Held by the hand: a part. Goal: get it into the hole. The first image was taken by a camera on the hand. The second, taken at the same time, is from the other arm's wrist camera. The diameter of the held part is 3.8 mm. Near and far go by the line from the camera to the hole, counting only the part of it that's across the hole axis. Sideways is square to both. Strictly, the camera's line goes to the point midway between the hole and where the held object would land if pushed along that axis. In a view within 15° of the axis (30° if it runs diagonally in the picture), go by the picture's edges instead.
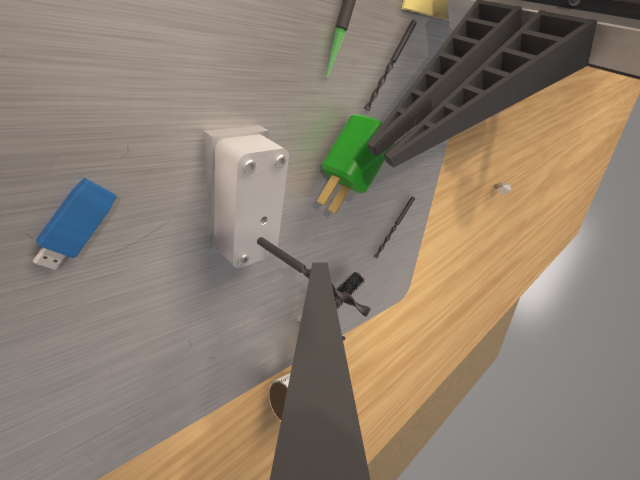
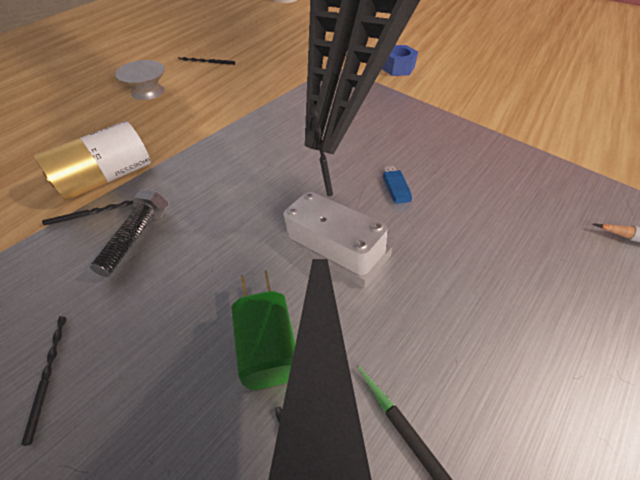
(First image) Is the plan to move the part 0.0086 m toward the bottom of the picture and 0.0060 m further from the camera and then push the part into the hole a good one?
Not yet. That move goes the wrong way. Swing the part's rear end 6 degrees toward the bottom of the picture and 5 degrees nearer to the camera, pivoting on its leading end. Shift the part 0.0086 m toward the top of the picture and 0.0060 m further from the camera. Then guide it straight in.
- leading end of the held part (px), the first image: (259, 240)
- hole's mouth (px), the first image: (264, 220)
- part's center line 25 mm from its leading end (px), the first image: (299, 266)
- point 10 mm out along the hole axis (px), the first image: (276, 230)
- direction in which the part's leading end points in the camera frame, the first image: [-0.76, -0.45, 0.47]
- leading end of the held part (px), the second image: (330, 194)
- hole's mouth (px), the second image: (322, 219)
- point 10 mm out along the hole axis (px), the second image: (321, 206)
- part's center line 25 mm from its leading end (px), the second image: (323, 162)
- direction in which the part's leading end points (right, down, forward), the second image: [0.16, 0.59, 0.79]
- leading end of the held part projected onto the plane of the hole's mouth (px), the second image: (331, 208)
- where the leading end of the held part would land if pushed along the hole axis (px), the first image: (245, 228)
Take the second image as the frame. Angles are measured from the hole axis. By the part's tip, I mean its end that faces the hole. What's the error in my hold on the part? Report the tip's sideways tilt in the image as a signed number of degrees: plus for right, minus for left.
5°
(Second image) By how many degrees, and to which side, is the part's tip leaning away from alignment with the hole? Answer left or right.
5 degrees, right
